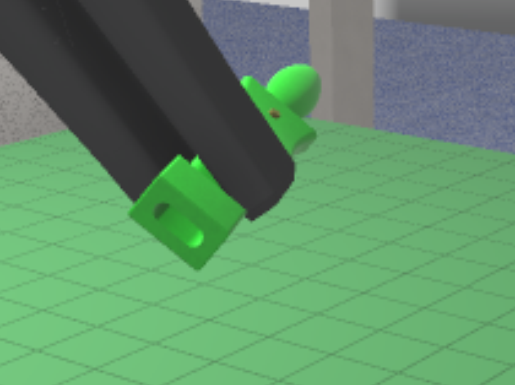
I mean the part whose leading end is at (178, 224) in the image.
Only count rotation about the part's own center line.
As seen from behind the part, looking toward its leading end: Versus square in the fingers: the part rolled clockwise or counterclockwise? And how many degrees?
clockwise, 14 deg

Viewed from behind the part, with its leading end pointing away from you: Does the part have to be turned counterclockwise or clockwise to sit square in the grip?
counterclockwise
